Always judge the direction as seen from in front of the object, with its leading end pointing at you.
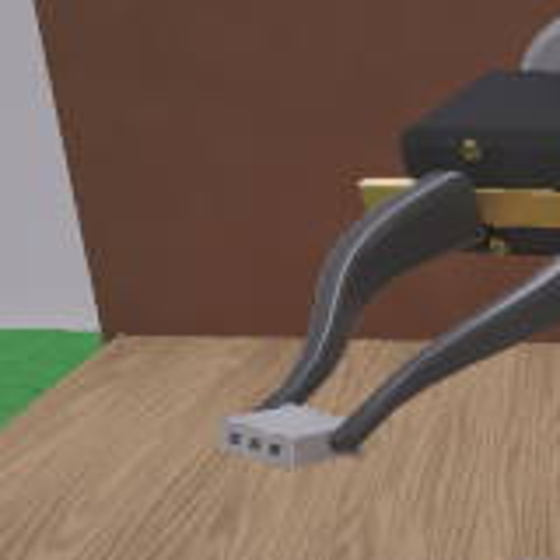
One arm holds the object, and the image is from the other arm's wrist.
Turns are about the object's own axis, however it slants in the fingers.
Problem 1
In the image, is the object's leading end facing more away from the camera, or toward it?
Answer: Toward

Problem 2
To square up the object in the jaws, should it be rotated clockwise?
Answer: No
